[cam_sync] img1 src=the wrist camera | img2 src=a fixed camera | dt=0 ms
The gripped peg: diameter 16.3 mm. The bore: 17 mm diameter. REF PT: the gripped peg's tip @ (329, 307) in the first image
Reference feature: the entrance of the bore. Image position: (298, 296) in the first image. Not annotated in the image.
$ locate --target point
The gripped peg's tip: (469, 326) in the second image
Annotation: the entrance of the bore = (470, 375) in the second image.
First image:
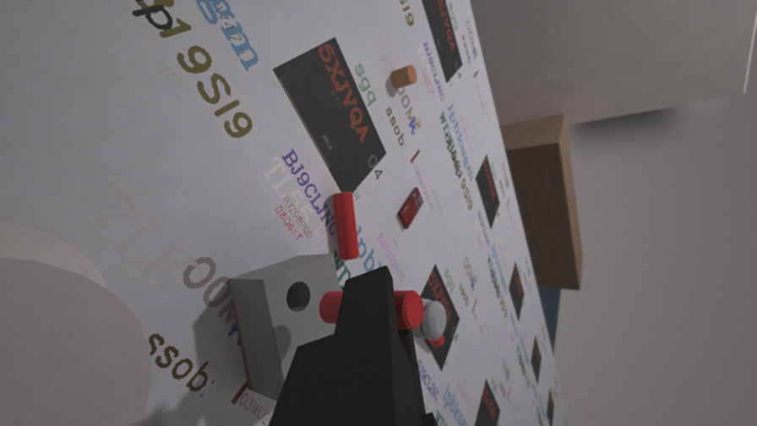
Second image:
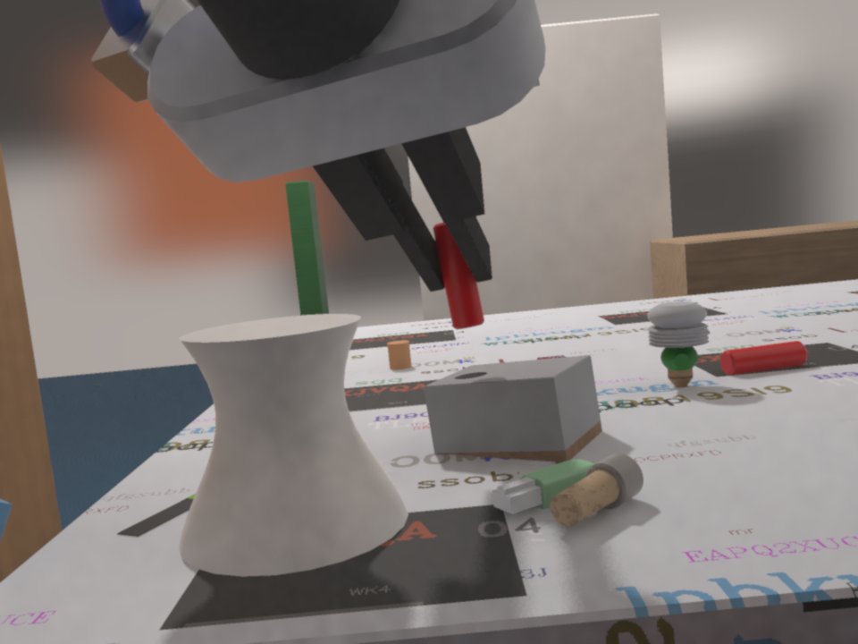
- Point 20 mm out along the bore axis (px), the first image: (322, 298)
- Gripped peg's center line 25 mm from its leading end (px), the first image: (365, 308)
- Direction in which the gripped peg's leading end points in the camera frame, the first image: [-0.78, 0.16, 0.61]
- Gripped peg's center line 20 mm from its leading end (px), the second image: (461, 287)
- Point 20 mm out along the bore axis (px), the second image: (464, 336)
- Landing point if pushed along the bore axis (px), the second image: (477, 375)
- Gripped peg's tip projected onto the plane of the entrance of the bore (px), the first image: (298, 304)
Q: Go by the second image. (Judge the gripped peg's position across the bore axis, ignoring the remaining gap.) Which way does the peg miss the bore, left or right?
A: right
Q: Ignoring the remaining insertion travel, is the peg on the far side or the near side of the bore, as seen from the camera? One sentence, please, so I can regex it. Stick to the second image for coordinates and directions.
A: It is on the near side.
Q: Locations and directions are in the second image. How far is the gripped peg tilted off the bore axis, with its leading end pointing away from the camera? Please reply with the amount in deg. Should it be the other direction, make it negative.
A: -1
